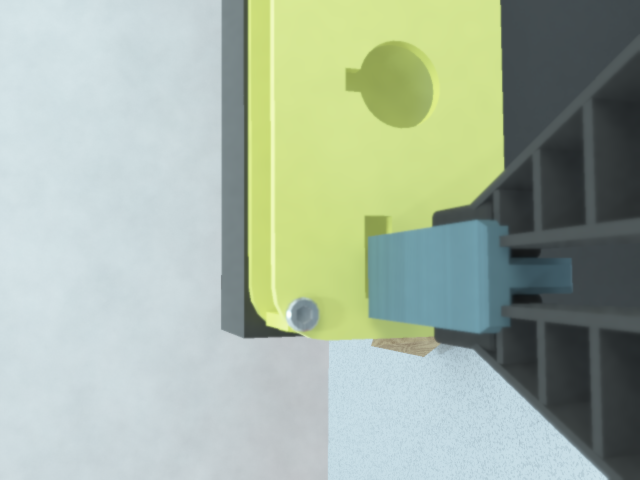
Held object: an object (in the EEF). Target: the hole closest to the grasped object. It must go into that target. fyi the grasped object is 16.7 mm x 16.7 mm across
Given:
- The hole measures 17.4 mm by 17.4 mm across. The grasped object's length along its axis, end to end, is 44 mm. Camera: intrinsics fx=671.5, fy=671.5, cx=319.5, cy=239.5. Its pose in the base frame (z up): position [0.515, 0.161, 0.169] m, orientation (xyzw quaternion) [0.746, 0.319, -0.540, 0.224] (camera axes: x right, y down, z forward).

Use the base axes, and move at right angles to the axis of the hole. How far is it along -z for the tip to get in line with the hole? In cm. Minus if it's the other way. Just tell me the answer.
+0.01

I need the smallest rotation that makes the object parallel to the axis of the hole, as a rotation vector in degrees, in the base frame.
[0, 0, 0]

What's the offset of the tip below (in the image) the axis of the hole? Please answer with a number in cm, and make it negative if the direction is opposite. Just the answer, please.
+0.43

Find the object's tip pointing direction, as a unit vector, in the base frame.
[-0.65, -0.76, 0.00]

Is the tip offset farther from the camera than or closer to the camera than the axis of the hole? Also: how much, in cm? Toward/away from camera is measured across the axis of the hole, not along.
0.03 cm closer

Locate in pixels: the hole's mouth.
x=402, y=256

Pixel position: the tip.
x=402, y=276

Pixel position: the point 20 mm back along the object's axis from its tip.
x=449, y=276

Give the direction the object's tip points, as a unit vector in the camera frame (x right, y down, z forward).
[-0.32, 0.06, 0.95]

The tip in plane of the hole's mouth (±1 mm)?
yes

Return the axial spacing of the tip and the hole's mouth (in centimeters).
0.02

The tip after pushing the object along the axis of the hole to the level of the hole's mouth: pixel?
x=402, y=276

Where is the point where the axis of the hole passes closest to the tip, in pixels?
x=402, y=256
